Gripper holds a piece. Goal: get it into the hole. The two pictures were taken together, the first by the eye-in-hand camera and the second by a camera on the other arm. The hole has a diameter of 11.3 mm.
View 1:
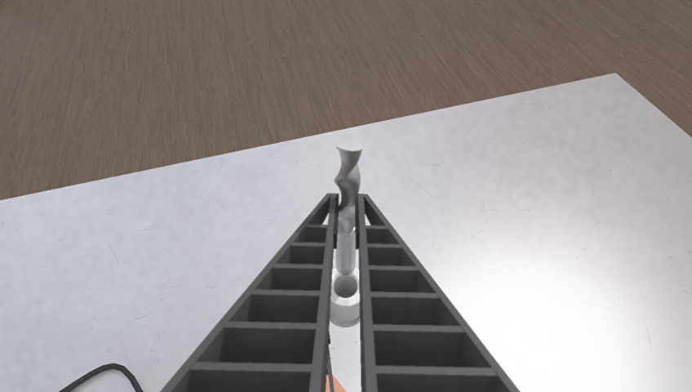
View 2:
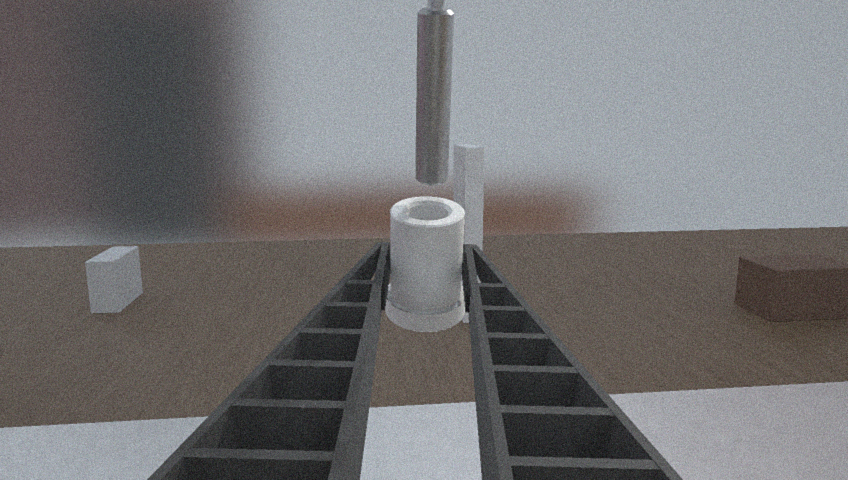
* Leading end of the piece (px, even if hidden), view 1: (345, 266)
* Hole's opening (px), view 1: (345, 285)
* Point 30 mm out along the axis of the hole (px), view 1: (346, 260)
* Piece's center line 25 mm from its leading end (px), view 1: (346, 244)
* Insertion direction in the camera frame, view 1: [-0.01, 0.49, 0.87]
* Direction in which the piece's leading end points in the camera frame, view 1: [-0.01, 0.49, 0.87]
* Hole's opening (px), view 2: (427, 210)
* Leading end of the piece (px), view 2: (431, 180)
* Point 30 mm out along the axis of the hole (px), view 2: (430, 95)
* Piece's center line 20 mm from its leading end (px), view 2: (433, 106)
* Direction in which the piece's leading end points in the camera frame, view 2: [-0.02, 0.90, 0.44]
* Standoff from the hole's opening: 5.7 mm
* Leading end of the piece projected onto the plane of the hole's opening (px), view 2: (431, 200)
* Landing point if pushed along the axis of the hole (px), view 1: (345, 271)
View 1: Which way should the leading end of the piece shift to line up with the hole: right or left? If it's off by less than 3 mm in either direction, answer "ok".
ok
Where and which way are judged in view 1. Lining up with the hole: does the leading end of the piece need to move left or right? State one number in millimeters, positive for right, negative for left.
0.2
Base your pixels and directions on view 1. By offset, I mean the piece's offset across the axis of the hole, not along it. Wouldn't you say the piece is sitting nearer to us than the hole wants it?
No
